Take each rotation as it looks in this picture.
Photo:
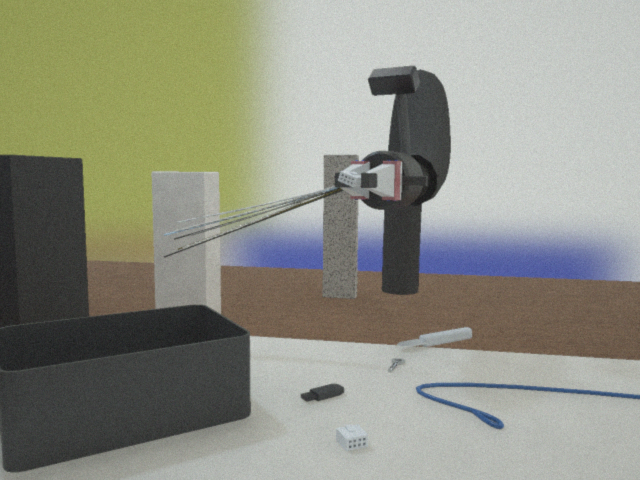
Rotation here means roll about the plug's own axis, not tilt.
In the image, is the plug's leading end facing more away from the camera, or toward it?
Toward

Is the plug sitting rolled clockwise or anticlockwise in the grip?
Clockwise

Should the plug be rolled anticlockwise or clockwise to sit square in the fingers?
Anticlockwise
